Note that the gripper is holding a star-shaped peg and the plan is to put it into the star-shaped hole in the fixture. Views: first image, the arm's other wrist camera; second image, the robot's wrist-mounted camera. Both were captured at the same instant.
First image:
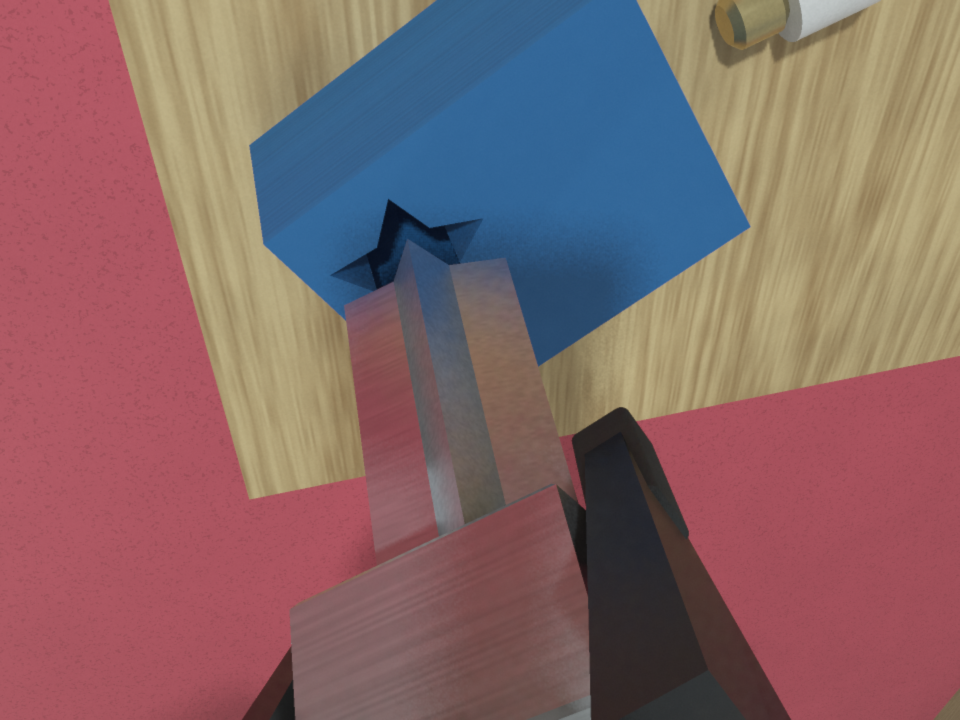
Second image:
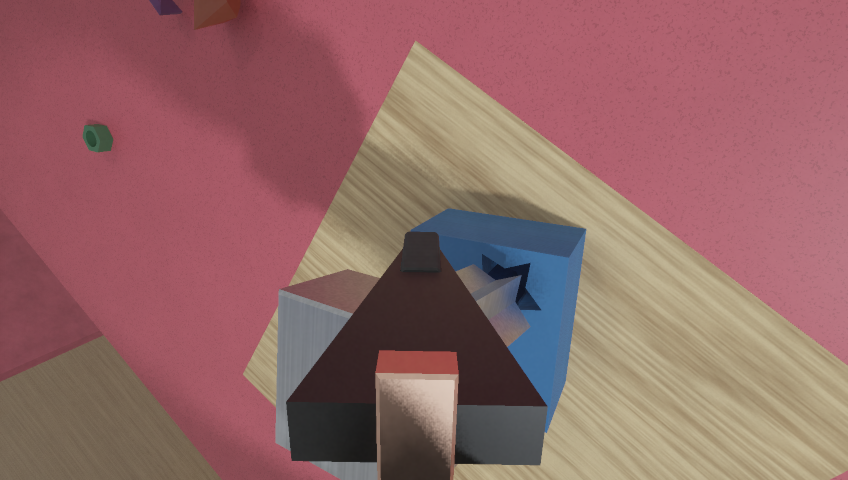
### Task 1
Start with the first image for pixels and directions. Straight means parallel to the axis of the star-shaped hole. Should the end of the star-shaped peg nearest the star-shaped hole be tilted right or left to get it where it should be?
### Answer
left
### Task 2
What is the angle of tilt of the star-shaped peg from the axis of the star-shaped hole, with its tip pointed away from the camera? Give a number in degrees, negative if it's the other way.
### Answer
-8
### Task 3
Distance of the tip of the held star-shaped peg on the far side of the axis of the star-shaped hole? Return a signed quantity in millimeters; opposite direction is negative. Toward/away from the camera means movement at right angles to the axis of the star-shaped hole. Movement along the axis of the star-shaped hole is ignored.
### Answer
-0.1
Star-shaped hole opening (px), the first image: (414, 266)
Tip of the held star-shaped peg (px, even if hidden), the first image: (430, 296)
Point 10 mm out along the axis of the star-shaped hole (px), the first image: (424, 294)
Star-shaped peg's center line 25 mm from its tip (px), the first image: (450, 390)
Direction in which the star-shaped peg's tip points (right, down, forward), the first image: [-0.19, -0.75, 0.63]
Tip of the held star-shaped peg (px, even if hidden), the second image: (493, 302)
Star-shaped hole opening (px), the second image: (503, 289)
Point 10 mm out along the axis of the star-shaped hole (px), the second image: (495, 298)
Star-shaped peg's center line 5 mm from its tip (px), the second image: (488, 305)
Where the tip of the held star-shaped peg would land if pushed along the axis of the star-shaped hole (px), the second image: (502, 291)
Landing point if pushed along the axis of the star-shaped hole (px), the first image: (419, 264)
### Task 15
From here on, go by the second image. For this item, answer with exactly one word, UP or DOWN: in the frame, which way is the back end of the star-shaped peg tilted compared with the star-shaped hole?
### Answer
UP
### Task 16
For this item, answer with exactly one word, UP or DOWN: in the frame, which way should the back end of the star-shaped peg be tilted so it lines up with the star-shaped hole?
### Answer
DOWN
